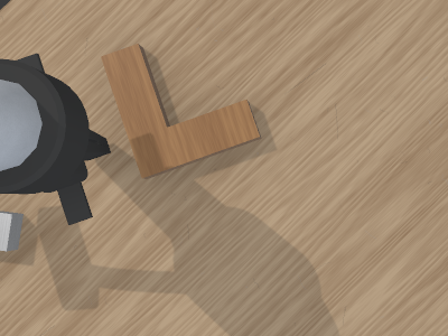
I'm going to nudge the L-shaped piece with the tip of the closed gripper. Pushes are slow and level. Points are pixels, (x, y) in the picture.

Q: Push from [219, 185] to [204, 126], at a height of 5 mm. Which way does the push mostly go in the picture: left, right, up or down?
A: up

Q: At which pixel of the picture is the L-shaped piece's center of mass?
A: [171, 120]

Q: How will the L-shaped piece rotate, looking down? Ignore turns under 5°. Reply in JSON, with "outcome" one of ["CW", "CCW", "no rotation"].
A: {"outcome": "CCW"}
